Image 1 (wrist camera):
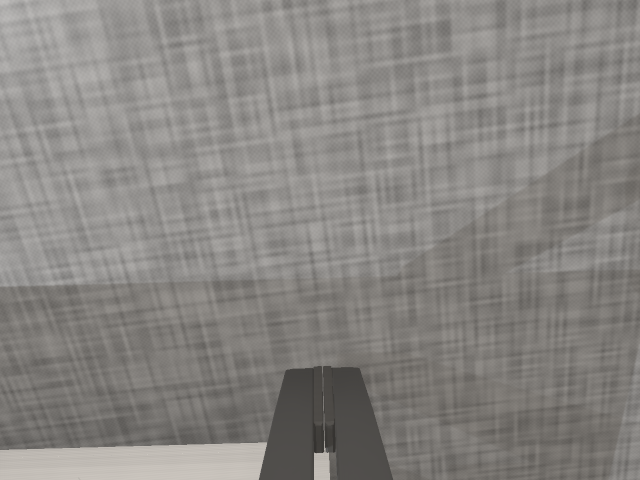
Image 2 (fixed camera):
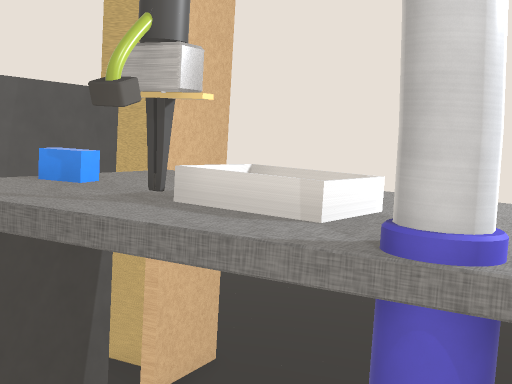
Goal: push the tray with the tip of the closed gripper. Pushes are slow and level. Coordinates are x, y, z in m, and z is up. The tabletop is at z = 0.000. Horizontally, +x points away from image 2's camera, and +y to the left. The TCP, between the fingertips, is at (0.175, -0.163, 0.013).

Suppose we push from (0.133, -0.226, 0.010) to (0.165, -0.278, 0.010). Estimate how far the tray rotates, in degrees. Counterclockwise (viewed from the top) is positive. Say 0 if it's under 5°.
7
